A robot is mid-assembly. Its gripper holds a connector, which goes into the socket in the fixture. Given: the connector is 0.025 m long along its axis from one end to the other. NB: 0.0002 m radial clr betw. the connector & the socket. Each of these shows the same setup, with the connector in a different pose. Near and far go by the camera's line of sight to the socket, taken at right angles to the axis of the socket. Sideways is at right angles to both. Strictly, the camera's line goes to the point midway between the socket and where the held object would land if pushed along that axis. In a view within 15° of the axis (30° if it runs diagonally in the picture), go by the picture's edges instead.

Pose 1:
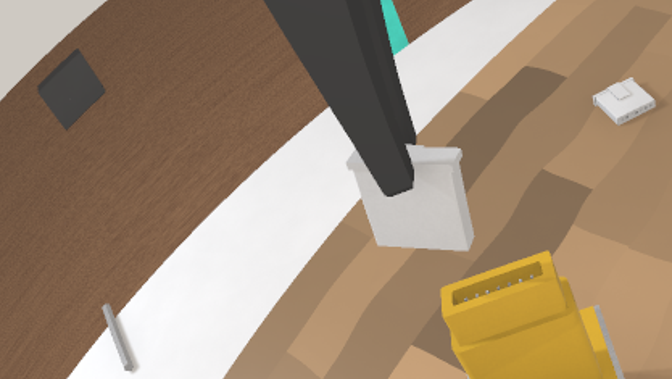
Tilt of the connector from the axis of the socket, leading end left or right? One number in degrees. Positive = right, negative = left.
-8
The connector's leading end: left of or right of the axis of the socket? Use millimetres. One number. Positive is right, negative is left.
-11.4
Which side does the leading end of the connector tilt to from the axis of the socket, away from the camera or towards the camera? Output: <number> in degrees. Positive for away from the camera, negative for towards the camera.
8
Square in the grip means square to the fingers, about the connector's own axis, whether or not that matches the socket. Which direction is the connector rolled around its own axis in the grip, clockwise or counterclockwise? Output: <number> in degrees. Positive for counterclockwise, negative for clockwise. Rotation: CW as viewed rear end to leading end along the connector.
-21

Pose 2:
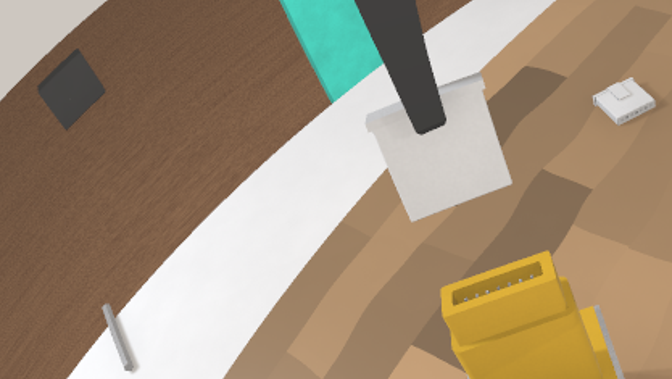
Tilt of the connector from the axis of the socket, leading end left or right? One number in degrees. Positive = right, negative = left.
-1
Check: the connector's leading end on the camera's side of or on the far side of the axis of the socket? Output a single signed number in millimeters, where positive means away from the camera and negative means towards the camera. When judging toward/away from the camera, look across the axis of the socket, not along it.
-3.6
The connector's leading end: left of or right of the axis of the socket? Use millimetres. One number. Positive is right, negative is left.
0.4
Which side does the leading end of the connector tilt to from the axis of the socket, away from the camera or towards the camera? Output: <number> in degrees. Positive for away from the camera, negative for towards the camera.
-4
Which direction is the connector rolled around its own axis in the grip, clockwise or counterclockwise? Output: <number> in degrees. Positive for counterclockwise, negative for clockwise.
-6

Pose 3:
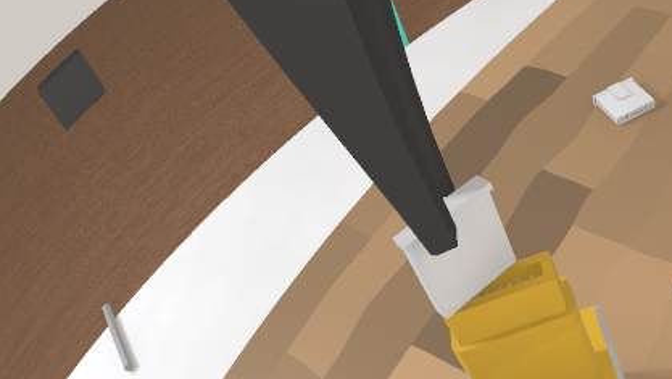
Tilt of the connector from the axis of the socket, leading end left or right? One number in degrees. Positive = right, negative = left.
0
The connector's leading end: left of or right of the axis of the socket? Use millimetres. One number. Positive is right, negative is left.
-4.7
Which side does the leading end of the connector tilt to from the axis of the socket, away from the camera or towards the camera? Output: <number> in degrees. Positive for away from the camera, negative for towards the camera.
2
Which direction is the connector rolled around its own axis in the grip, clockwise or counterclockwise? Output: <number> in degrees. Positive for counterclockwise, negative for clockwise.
32

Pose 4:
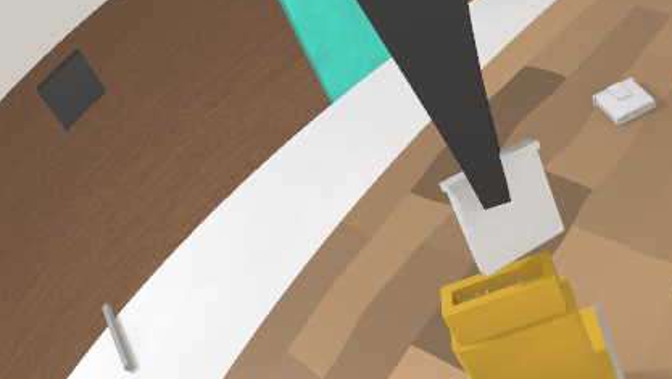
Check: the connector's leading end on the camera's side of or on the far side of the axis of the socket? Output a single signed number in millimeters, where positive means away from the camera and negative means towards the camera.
3.2
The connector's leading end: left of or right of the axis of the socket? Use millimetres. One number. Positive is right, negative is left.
9.5
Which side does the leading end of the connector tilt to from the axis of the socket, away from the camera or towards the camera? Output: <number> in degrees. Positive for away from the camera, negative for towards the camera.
-14
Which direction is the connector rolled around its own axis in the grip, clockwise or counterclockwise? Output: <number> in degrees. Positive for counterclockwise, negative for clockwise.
28

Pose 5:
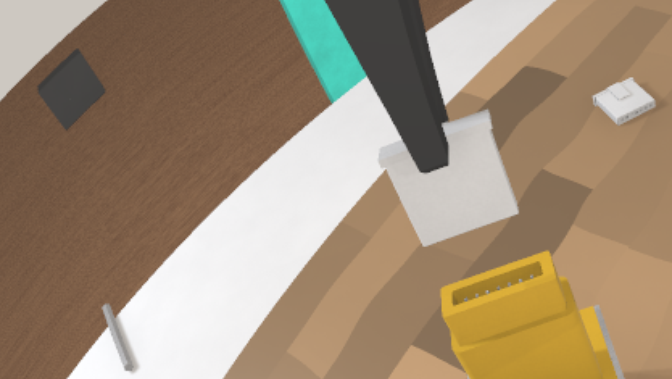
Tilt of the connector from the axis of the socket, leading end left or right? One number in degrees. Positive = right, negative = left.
0
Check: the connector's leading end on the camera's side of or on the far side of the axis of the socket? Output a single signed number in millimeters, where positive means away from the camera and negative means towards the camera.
0.0
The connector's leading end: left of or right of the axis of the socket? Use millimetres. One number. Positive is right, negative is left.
0.0
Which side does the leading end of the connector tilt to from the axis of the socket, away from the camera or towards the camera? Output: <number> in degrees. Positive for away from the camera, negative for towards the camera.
0
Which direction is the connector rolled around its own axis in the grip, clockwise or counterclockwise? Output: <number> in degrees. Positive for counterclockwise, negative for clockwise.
0
